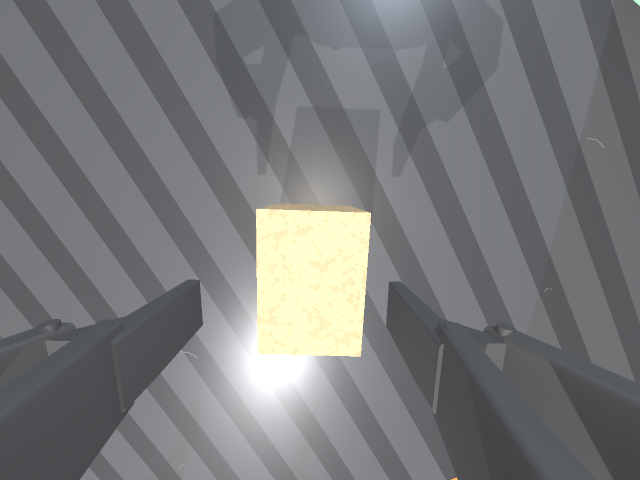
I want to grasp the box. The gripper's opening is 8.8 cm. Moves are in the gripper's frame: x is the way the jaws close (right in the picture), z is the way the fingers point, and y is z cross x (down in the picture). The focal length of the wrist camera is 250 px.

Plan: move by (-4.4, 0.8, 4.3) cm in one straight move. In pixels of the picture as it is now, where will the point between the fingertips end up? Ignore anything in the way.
(232, 286)

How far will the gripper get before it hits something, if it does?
About 1.8 cm
